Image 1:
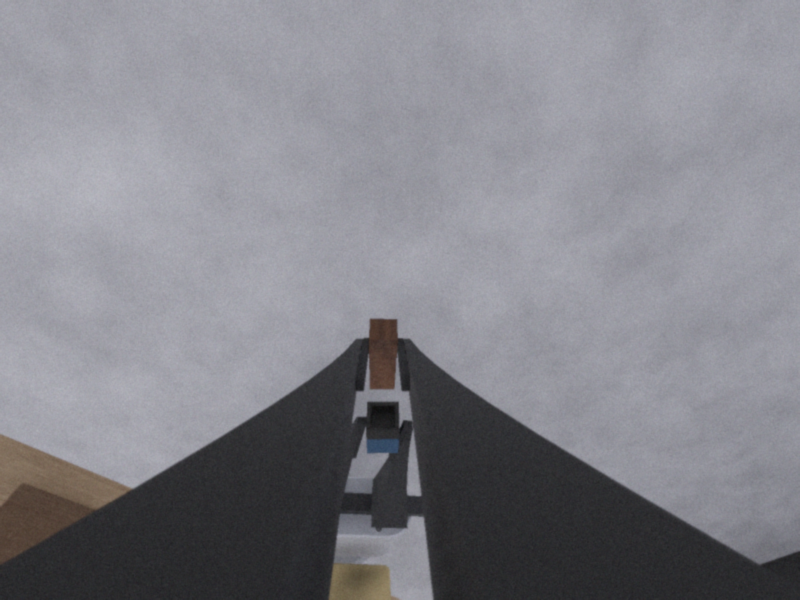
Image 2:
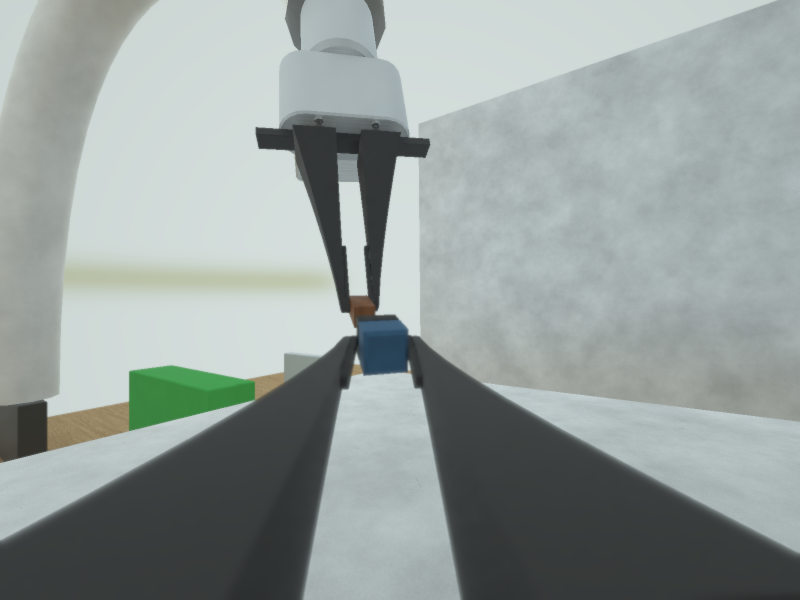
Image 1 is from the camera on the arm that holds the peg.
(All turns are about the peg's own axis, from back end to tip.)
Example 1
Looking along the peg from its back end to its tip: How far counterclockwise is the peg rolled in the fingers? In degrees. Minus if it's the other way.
0
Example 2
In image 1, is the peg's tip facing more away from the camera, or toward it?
Away
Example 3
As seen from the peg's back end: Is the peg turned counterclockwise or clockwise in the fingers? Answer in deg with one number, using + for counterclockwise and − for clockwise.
0
